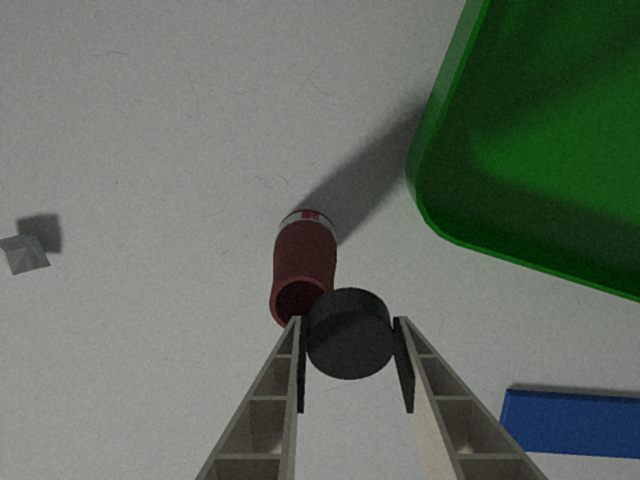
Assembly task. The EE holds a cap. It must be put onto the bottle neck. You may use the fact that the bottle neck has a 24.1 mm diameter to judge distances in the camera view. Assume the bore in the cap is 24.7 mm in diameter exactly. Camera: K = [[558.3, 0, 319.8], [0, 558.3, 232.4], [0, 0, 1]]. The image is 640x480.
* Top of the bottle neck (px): (301, 305)
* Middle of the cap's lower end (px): (348, 321)
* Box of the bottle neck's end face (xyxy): [270, 276, 333, 332]
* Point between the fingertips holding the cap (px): (349, 331)
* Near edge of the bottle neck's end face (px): (300, 276)
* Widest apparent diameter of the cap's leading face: 83 px
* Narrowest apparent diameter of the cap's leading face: 66 px
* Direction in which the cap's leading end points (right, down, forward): [0.00, -0.49, 0.87]
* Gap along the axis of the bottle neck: 8.3 mm
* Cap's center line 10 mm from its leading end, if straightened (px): (349, 335)
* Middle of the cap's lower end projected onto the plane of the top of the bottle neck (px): (347, 310)

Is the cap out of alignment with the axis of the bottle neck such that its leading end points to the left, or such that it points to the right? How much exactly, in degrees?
0°

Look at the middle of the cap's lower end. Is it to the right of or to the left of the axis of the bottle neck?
Right

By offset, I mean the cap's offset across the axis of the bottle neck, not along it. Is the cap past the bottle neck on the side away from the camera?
Yes

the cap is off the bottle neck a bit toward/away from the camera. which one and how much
away, 2.3 mm

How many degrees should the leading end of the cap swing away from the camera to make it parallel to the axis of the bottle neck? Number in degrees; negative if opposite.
10

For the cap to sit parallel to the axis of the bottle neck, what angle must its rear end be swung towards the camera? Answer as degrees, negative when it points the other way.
10
